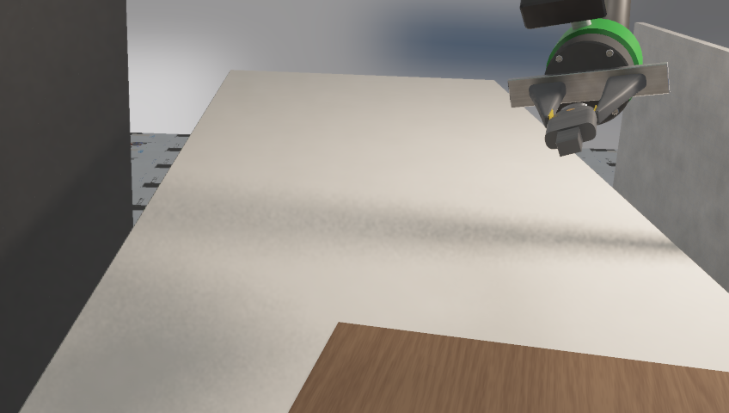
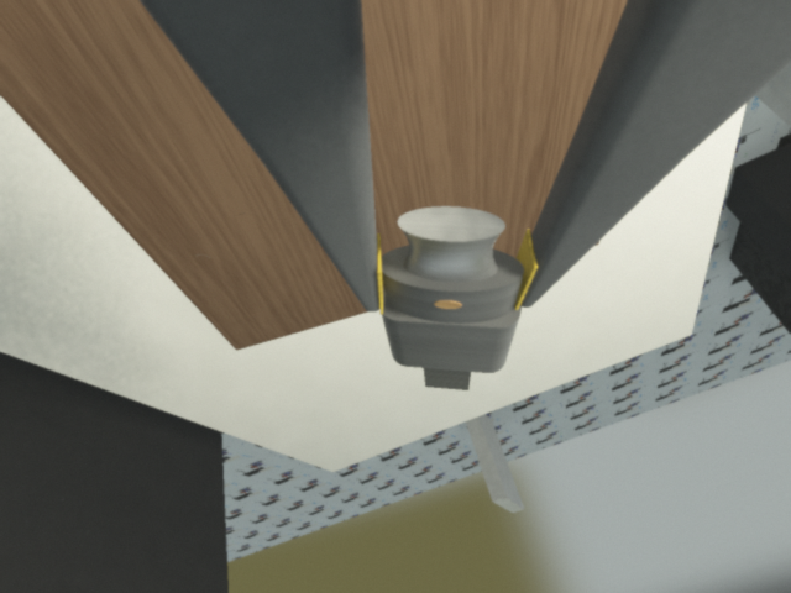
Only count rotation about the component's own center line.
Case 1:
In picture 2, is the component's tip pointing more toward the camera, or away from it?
Away
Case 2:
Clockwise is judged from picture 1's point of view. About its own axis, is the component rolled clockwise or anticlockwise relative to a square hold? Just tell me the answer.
Anticlockwise
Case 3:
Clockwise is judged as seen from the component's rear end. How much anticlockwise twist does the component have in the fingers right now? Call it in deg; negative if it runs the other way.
-9
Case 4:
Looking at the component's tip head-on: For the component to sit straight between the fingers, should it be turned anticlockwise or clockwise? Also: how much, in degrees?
Clockwise, 9°
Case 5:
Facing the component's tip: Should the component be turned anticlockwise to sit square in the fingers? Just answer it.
No
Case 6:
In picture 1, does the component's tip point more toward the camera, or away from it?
Toward
